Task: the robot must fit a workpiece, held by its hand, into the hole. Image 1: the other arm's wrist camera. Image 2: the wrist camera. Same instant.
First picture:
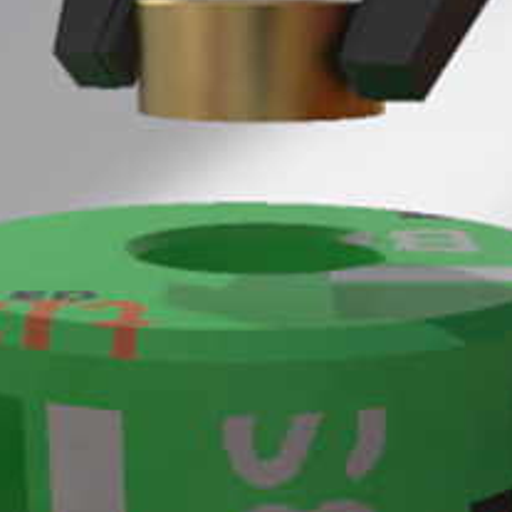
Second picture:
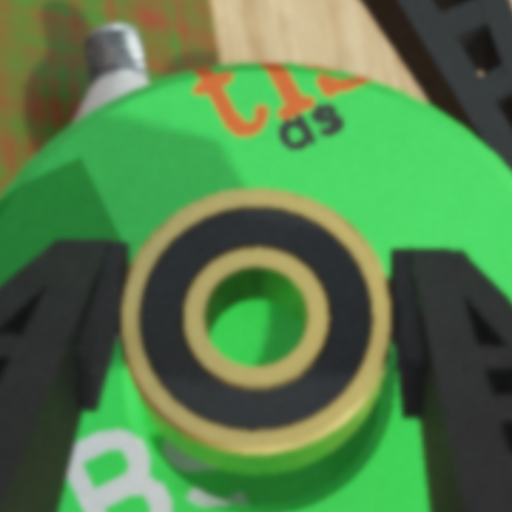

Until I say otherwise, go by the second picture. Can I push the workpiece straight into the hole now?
Yes. It's lined up and straight, so slide it straight in.
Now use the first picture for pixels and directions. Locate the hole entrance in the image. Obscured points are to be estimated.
(262, 246)
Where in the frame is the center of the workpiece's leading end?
(262, 111)
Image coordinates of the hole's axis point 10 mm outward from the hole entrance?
(262, 121)
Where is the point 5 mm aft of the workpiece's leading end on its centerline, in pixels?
(262, 45)
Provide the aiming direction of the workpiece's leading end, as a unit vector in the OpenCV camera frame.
[-0.01, 0.96, 0.28]
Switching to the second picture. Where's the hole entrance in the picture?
(259, 380)
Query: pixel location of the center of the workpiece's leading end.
(257, 346)
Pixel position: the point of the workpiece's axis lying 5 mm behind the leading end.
(256, 329)
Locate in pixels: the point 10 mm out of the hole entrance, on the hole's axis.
(258, 349)
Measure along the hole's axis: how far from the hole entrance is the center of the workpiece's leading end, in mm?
11 mm
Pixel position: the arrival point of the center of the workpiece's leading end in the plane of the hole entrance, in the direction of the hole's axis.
(259, 380)
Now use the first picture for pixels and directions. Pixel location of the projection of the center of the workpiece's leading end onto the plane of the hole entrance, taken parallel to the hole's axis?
(262, 246)
